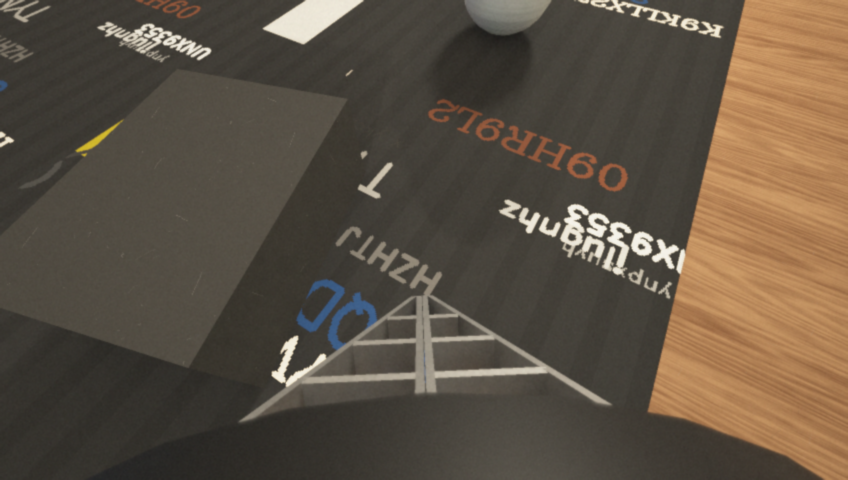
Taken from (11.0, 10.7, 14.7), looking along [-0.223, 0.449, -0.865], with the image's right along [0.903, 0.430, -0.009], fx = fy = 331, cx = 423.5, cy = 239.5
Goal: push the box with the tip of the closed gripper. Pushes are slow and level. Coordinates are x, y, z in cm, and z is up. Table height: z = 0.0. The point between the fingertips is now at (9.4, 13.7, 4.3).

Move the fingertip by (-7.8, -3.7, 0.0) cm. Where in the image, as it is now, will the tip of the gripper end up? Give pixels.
(160, 311)

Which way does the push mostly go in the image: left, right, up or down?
left

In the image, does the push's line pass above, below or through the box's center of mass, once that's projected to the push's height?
Below it

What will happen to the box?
It slides, and turns clockwise by about 20° (seen from above).
